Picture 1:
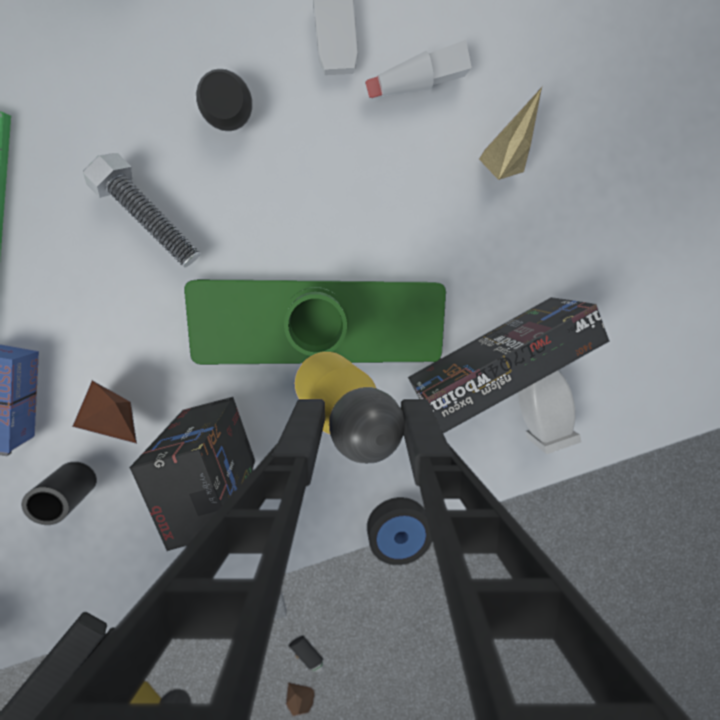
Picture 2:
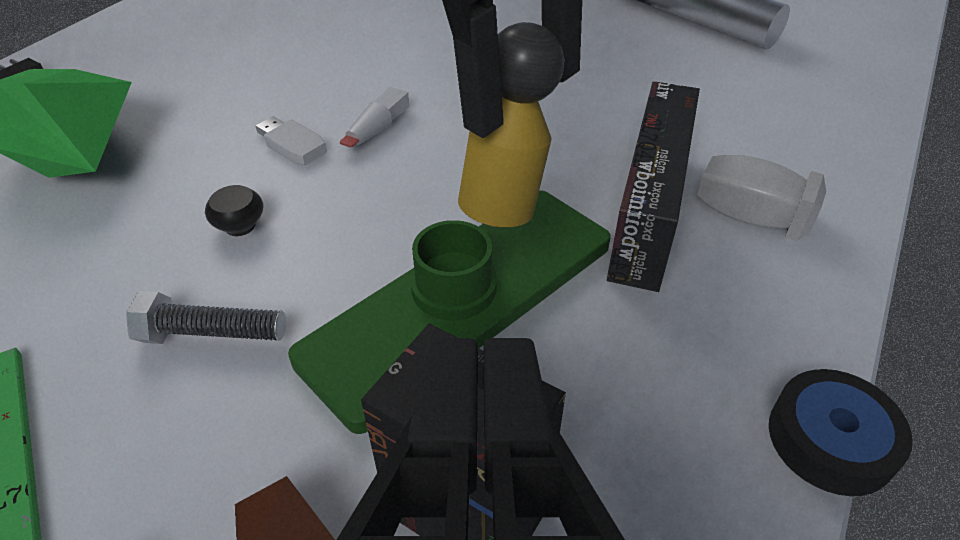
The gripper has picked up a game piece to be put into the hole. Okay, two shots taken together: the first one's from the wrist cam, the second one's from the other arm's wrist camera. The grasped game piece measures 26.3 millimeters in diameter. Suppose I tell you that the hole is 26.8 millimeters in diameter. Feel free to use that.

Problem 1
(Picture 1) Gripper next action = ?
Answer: Swing the game piece's back end 14 degrees left, pivoting on its leading end. Move the game piece 3.5 mm left and 19.5 mm up in the image. Then guide it straight in.
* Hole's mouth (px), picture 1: [315, 325]
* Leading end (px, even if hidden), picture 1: [324, 381]
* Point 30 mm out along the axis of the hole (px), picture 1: [315, 337]
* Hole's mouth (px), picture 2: [452, 246]
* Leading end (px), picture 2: [495, 207]
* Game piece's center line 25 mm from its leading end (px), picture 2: [509, 140]
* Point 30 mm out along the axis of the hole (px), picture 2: [449, 185]
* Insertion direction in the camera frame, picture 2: [0.00, 0.70, 0.72]
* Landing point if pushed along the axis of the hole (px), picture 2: [494, 268]
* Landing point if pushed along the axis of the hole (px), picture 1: [323, 364]
